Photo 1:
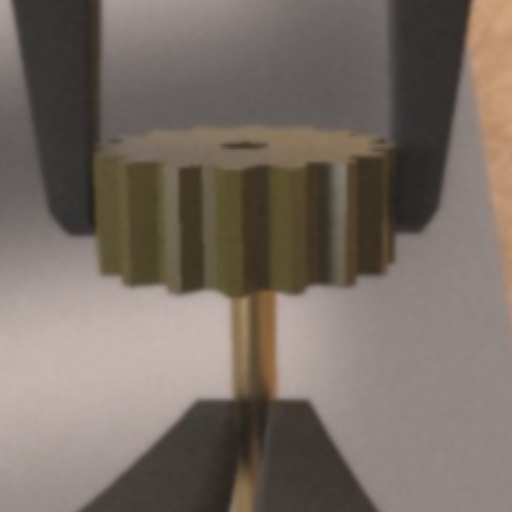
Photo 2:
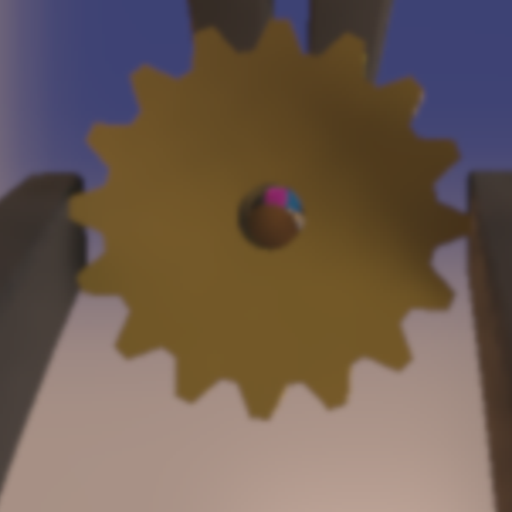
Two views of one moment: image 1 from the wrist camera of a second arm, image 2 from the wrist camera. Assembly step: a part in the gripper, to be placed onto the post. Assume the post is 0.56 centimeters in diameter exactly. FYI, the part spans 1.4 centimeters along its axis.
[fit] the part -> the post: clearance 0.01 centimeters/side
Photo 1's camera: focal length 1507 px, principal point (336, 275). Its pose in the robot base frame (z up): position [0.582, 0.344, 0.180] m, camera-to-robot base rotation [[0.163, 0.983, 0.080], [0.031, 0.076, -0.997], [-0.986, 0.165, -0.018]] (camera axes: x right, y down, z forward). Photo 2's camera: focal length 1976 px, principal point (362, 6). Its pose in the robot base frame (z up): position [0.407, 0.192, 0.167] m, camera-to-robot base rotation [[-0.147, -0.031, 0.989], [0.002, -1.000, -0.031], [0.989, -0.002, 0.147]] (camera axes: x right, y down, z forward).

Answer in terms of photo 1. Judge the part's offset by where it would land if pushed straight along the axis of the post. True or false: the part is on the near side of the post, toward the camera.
True
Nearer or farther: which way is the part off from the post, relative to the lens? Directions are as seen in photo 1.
Nearer
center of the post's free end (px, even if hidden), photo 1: (252, 260)
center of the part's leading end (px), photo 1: (246, 262)
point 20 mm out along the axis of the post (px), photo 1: (250, 94)
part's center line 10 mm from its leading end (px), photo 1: (245, 179)
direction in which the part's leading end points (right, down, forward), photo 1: [0.00, 0.97, 0.23]
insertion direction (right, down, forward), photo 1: [0.00, 0.97, 0.23]
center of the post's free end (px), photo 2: (270, 233)
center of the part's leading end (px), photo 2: (278, 219)
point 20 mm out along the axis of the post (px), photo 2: (256, 231)
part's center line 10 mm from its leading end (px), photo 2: (272, 217)
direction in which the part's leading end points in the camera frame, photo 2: [0.01, 0.12, 0.99]
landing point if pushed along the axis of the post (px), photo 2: (278, 219)
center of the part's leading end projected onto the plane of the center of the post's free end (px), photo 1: (246, 263)
